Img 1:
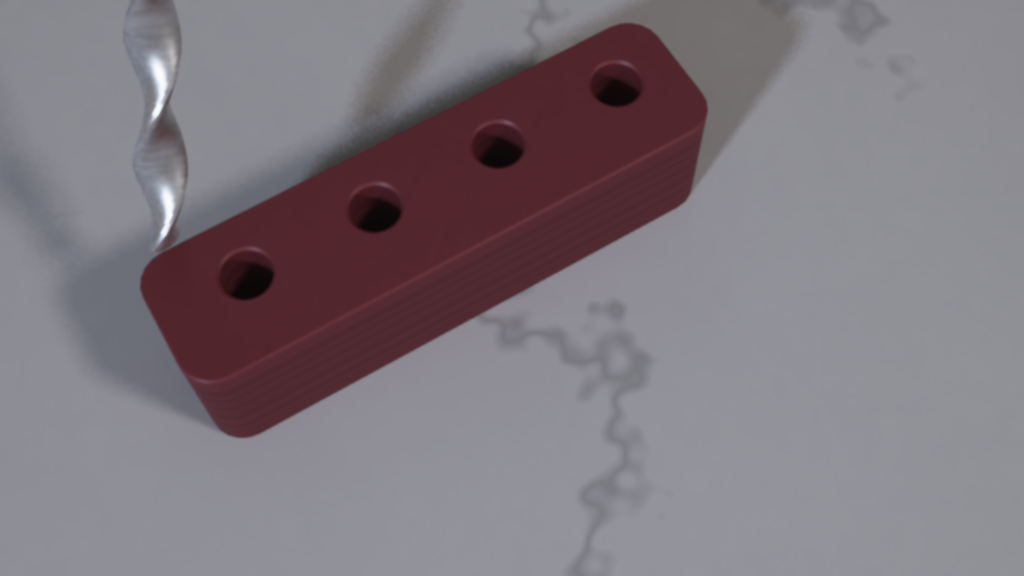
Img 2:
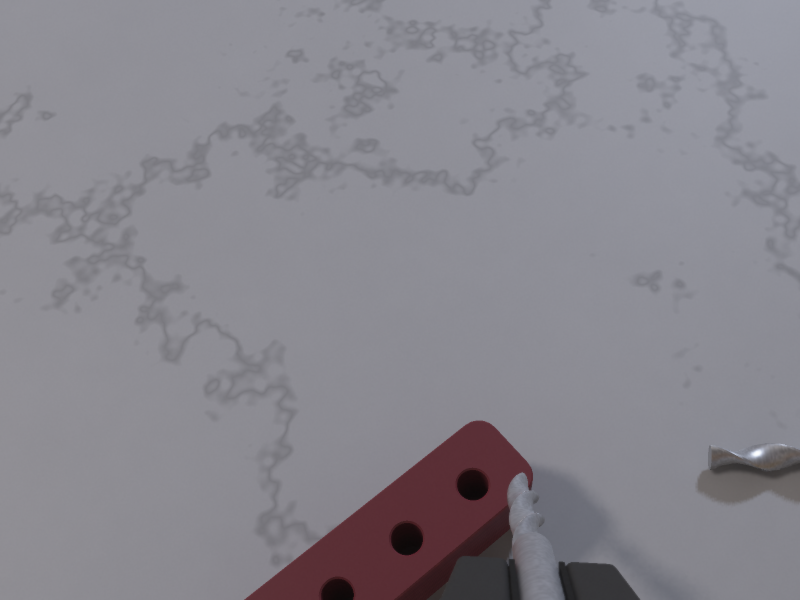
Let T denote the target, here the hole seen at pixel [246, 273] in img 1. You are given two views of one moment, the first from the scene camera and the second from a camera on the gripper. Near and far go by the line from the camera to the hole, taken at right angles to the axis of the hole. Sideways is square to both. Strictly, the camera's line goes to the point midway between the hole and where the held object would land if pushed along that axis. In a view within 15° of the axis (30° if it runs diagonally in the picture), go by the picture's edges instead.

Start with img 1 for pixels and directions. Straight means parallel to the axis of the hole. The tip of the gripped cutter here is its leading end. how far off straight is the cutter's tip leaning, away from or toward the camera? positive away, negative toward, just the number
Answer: -26.0°
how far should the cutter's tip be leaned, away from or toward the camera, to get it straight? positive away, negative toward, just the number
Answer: +26.0°
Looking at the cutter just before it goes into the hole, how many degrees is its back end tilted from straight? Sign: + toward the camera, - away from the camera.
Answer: -26.0°
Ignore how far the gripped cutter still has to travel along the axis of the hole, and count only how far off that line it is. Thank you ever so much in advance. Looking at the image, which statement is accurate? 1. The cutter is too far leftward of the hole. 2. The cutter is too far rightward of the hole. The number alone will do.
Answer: 1
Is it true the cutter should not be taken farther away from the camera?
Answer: Yes
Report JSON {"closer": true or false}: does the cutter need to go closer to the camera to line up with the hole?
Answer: {"closer": true}
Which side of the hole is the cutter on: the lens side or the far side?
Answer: the far side
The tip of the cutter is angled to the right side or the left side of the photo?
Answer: It is angled to the left side.
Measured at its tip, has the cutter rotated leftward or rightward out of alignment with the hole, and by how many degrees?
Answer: Leftward, 19.4°
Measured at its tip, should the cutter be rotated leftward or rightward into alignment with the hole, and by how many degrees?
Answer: Rightward, 19.4°
